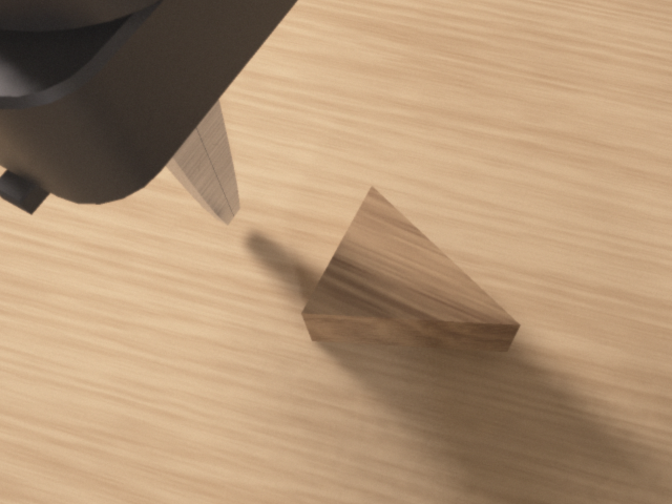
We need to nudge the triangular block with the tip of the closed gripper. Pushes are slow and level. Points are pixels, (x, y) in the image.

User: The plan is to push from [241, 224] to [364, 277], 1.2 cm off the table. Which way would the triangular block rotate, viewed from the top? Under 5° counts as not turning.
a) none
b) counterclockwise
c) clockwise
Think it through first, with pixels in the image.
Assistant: In the image, it goes mostly right.
The center of mass is at [396, 288].
The push's line passes through the center of mass.
Pushing right, through the center of mass, slides it with almost no turn.
Answer: a
